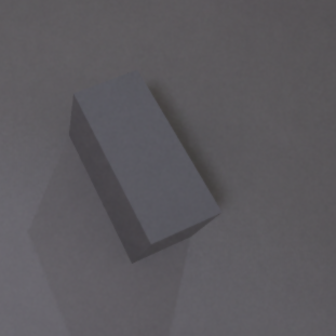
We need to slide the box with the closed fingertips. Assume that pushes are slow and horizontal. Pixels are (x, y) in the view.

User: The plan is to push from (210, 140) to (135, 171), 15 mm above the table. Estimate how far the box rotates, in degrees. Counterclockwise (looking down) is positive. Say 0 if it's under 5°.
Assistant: 0
